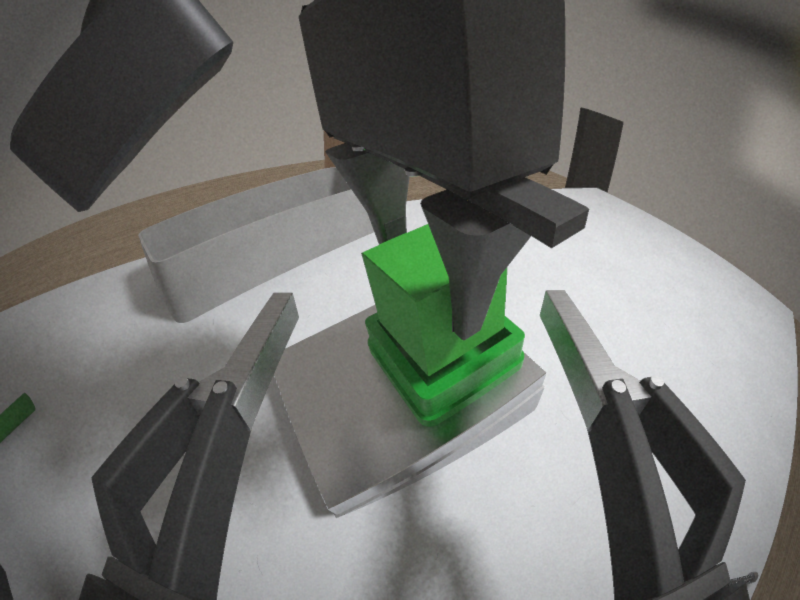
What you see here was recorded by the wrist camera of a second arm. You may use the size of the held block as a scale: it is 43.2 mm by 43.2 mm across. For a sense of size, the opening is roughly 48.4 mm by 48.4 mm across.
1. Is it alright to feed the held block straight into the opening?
No. Tilt the held block's tail end 2.4° closer to the camera, pivoting on its leading end. Then guide it straight in.
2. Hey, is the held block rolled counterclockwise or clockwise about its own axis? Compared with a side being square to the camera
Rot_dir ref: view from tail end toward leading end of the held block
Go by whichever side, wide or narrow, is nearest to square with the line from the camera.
counterclockwise
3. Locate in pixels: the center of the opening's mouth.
[442, 327]
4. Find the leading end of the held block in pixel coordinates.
[440, 325]
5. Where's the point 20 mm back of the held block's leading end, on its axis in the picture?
[436, 293]
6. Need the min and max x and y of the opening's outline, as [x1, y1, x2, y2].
[376, 282, 512, 386]
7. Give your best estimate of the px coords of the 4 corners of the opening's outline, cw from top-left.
[376, 320], [452, 282], [512, 333], [427, 386]
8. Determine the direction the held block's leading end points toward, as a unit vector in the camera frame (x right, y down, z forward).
[0.16, 0.76, 0.63]
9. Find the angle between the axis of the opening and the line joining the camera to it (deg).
42.4
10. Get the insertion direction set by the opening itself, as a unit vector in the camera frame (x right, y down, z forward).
[0.14, 0.73, 0.67]
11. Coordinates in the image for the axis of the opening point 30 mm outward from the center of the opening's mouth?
[438, 279]
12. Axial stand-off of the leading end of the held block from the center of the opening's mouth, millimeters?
2.3 mm
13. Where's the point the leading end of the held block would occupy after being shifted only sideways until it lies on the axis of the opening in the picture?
[441, 324]
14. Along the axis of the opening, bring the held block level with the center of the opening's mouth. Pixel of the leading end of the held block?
[440, 328]
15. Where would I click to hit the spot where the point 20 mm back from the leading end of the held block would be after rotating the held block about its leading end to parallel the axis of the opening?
[437, 294]
